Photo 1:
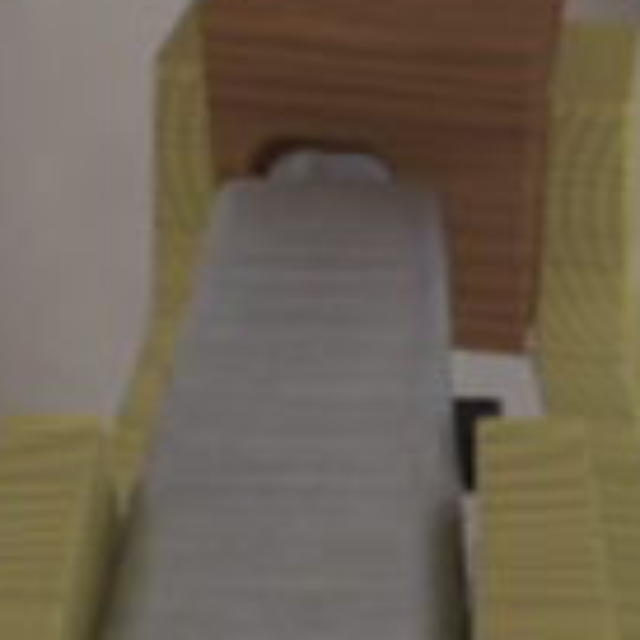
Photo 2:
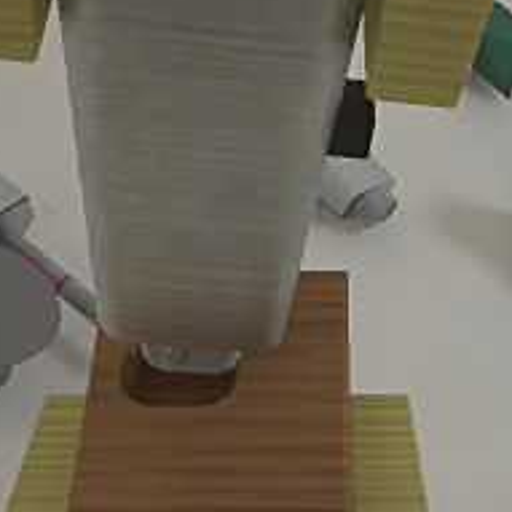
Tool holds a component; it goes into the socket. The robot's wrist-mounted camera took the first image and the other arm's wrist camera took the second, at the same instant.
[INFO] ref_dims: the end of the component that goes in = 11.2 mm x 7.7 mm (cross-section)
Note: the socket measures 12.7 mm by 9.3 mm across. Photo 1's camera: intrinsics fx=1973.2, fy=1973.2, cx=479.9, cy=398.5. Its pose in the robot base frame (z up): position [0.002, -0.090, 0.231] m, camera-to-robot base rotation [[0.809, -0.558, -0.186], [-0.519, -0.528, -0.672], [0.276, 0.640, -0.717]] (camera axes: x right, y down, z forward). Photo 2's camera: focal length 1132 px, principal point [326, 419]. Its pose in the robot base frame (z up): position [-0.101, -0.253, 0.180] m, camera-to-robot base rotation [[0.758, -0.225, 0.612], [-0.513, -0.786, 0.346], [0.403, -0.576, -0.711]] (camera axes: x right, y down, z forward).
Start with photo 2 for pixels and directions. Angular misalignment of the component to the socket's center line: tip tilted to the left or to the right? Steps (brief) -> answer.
Tip at [190, 347]
30 mm back along its center line: [203, 137]
If it were straight, that would be at [160, 138]
The difference has a component of 42.2 px to the right
At about 10.67 px/mm, that's 42.2 / 10.67 = 4.0 mm
Its rear end leans asin(4.0 / 30) = 8° that way, so its tip points to the left
=> Left
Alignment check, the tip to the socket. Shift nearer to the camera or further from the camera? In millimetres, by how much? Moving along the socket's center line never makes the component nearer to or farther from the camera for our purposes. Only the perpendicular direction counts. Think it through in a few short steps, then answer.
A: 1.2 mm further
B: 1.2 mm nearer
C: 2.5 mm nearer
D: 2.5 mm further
Photo 2: tip at [190, 347], socket at [179, 371]
Photo 1: tip at [331, 186], socket at [320, 182]
Let g be the gap along the axis, d the offset away from photo 2's camera, and s the offset to the right in photo 2
s ≈ 1.8 mm
In photo 2 it looks 2.5 mm out along the axis: 0.65 g + 0.76 d - 0.01 s = 2.5
In photo 1 it looks 0.0 mm out along the axis: 0.62 g - 0.69 d - 0.36 s = 0.0
Solving: g = 2.4 mm, d = 1.2 mm
=> B
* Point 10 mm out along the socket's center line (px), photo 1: [299, 249]
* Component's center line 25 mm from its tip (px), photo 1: [313, 367]
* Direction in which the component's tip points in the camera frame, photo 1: [0.00, -0.67, 0.74]
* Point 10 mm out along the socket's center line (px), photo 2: [169, 313]
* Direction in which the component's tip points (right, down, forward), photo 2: [-0.13, 0.61, 0.78]
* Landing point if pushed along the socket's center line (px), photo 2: [192, 361]
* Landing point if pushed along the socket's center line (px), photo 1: [336, 170]
